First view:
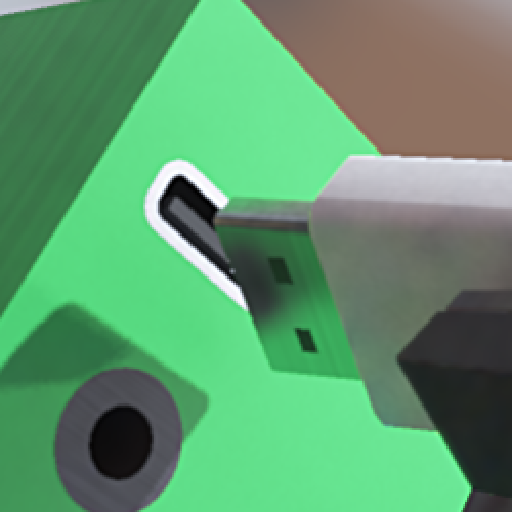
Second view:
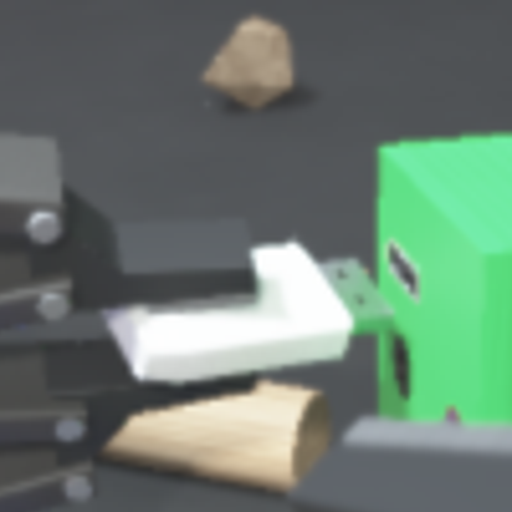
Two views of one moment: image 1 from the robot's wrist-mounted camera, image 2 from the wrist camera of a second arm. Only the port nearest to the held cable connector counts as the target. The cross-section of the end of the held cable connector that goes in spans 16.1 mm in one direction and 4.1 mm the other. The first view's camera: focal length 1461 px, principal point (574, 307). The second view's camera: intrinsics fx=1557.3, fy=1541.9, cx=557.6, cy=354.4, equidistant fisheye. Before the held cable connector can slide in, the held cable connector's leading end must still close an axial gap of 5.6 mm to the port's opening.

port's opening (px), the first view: (229, 248)
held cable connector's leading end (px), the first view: (253, 286)
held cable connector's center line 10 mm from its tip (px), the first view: (361, 294)
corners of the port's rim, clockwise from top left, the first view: (176, 166), (300, 283), (278, 325), (150, 210)
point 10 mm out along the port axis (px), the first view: (311, 247)
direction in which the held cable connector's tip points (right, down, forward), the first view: [-0.93, -0.07, 0.37]
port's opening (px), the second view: (403, 269)
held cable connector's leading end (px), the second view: (372, 293)
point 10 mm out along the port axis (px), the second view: (347, 276)
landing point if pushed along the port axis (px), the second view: (403, 290)
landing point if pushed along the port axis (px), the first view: (208, 285)
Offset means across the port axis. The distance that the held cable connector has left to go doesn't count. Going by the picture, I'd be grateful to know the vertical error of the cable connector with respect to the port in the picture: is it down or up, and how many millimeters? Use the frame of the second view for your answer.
Down, 3.5 mm
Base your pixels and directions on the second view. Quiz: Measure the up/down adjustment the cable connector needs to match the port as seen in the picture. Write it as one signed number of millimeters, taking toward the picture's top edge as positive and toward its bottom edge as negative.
+3.5 mm
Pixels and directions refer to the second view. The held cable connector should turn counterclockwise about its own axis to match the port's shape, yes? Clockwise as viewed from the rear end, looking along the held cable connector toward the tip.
yes
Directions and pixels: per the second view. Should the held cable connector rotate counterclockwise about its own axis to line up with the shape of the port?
yes
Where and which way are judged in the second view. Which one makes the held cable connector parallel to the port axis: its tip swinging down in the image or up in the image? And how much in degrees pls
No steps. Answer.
1° down
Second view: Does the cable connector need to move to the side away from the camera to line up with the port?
No
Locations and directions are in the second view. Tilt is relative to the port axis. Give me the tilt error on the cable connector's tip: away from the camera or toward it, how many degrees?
Away from the camera, 15°
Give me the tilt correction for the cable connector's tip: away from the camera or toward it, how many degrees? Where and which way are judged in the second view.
Toward the camera, 15°
